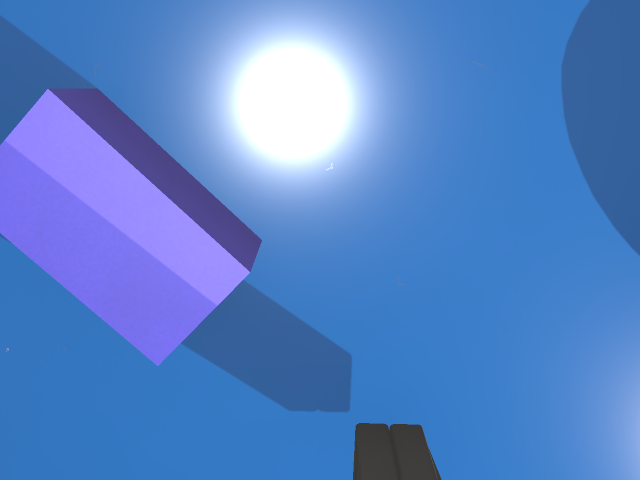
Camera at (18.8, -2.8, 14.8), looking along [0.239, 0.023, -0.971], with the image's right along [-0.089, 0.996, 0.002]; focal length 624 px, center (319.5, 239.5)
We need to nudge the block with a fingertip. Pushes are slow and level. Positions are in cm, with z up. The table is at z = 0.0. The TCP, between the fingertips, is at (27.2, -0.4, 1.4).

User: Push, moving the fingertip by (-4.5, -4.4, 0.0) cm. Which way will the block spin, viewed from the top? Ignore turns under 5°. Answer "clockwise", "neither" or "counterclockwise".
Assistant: counterclockwise
